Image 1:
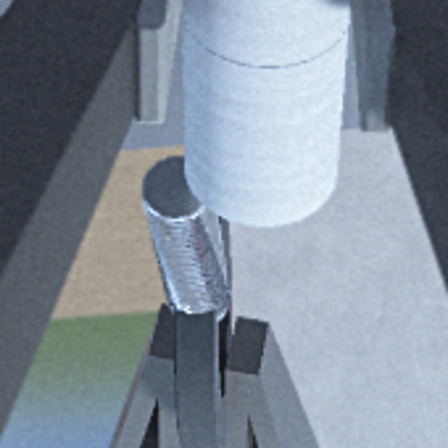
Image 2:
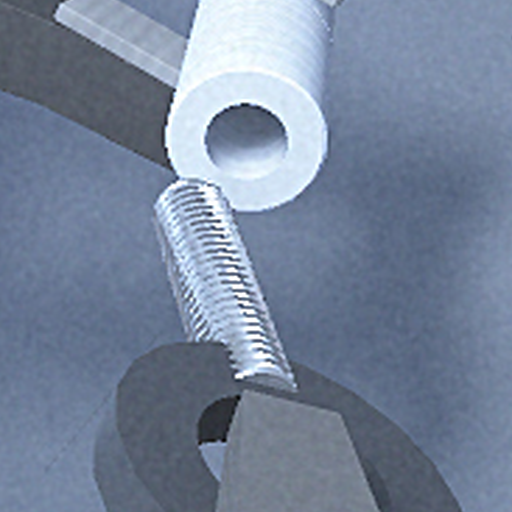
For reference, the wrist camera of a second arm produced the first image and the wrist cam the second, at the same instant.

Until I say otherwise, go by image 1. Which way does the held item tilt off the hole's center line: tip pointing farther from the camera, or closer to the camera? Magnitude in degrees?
16° closer

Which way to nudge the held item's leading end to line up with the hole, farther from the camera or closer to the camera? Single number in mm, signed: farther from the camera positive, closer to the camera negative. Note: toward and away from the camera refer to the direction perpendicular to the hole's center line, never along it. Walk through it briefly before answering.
Image 1: tip at (176, 186), hole at (260, 168)
Image 2: tip at (190, 209), hole at (246, 141)
Let g be the gap along the axis, d the offset away from image 1's camera, and s the offset to the right in image 1
s ≈ -9.1 mm
In image 1 it looks 2.4 mm out along the axis: 0.67 g - 0.74 d - 0.03 s = 2.4
In image 2 it looks -4.6 mm across the axis (right is positive): 0.95 d + 0.32 s = -4.6
Solving: g = 1.2 mm, d = -1.8 mm
Final answer: +1.8

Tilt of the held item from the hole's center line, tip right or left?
left

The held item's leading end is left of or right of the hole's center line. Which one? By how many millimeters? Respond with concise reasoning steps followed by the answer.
Tip at (176, 186), hole at (260, 168)
Gap along the axis ≈ 1.2 mm
Pushed straight in, it lands at (176, 179)
Its miss has a component of 84.1 px left
Scale that way ≈ 9.28 px/mm
Offset = 84.1 / 9.28 = 9.1 mm
Final answer: 9.1 mm left
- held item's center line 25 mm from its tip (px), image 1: (195, 278)
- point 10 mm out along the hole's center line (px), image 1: (258, 229)
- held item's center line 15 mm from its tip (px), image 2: (218, 295)
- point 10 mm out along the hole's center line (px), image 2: (238, 189)
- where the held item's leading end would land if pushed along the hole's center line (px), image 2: (191, 203)

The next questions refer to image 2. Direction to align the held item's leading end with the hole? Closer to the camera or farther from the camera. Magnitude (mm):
8.1 mm closer

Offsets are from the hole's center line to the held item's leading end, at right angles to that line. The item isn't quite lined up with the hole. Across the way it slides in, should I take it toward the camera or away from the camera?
toward

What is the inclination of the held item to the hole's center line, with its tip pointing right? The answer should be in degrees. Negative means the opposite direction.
-16
